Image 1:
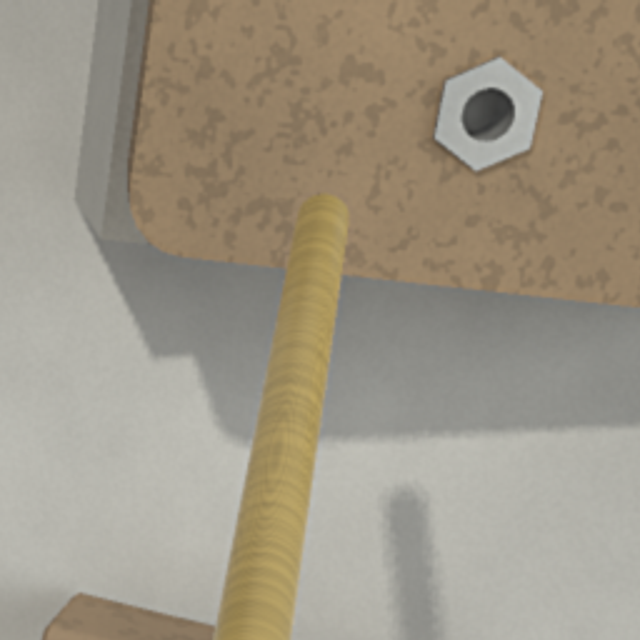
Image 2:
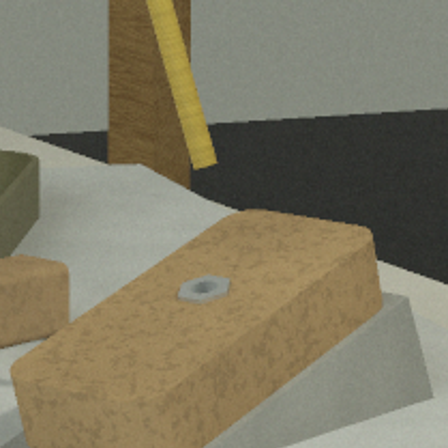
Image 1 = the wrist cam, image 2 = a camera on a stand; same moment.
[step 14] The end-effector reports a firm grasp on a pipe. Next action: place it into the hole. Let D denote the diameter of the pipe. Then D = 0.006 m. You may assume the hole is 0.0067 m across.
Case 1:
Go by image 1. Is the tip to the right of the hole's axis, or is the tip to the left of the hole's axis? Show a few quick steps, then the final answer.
Tip at (323, 218), hole at (488, 114)
Gap along the axis ≈ 21.3 mm
Pushed straight in, it lands at (302, 189)
Its miss has a component of 178.6 px left
Scale that way ≈ 7.91 px/mm
Offset = 178.6 / 7.91 = 22.6 mm
Answer: left
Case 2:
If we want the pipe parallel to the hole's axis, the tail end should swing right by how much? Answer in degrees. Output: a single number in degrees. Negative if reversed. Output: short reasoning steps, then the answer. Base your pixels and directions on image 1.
Tip at (323, 218)
50 mm back along its center line: (287, 431)
If it were straight, that would be at (393, 315)
The difference has a component of 91.7 px left
At about 10.91 px/mm, that's 91.7 / 10.91 = 8.4 mm
Its tail end leans asin(8.4 / 50) = 10° that way, so its tip points right
Answer: 10
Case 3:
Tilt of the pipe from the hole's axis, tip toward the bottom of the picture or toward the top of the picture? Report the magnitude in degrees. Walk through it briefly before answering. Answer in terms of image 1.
Tip at (323, 218)
50 mm back along its center line: (287, 431)
If it were straight, that would be at (393, 315)
The difference has a component of 123.5 px toward the bottom of the picture
At about 10.54 px/mm, that's 123.5 / 10.54 = 11.7 mm
Its tail end leans asin(11.7 / 50) = 14° that way, so its tip points toward the top of the picture
Answer: up, 14 degrees
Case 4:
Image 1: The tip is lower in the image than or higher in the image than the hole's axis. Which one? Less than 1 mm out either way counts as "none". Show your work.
Tip at (323, 218), hole at (488, 114)
Gap along the axis ≈ 21.3 mm
Pushed straight in, it lands at (302, 189)
Its miss has a component of 76.5 px toward the bottom of the picture
Scale that way ≈ 8.03 px/mm
Offset = 76.5 / 8.03 = 9.5 mm
Answer: lower
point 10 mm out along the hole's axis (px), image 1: (506, 124)
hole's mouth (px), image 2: (204, 287)
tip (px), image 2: (205, 165)
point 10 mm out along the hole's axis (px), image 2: (196, 250)
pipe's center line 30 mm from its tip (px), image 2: (171, 46)
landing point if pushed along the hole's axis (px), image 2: (220, 243)
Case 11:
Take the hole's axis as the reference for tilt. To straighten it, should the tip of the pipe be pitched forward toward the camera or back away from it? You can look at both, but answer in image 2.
The tip should be pitched back away from the camera.
